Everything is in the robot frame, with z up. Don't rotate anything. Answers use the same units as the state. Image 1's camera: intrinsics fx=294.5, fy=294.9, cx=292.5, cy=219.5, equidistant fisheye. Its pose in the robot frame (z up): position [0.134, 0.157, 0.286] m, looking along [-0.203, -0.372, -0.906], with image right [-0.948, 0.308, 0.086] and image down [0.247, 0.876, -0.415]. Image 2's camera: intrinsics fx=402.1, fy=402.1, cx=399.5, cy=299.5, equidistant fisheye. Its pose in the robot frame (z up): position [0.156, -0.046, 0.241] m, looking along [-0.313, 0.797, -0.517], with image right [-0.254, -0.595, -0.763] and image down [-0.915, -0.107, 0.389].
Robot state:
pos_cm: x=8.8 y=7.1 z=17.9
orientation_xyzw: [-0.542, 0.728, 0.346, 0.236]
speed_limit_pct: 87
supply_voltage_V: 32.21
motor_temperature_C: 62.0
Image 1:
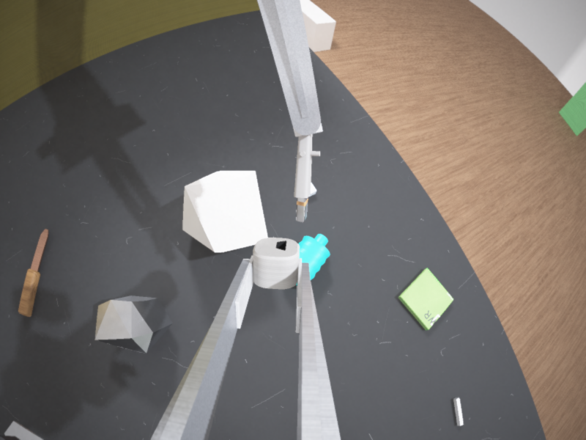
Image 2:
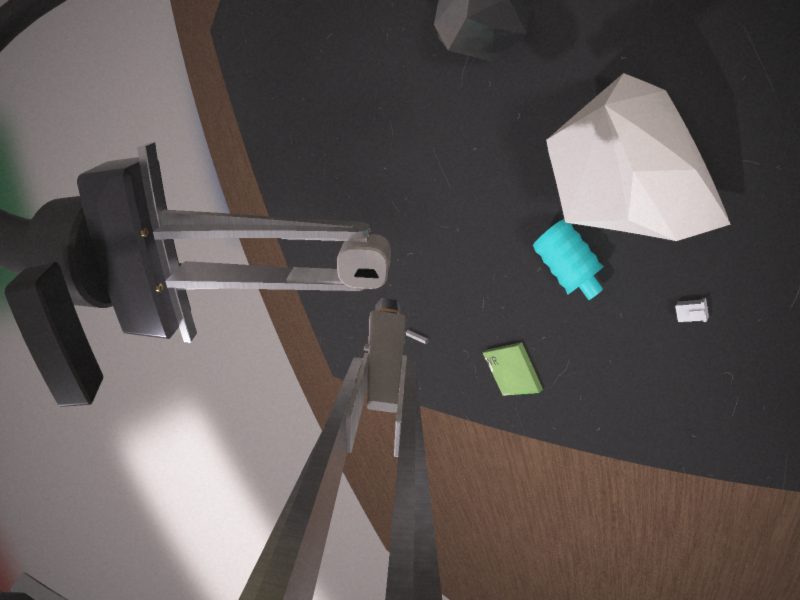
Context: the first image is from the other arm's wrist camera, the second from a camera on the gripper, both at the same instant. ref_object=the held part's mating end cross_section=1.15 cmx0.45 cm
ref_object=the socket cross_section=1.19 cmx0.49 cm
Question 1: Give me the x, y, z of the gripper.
x=8.8 y=7.1 z=17.9

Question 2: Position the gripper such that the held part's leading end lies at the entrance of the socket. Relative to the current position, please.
x=1.4 y=1.1 z=0.1
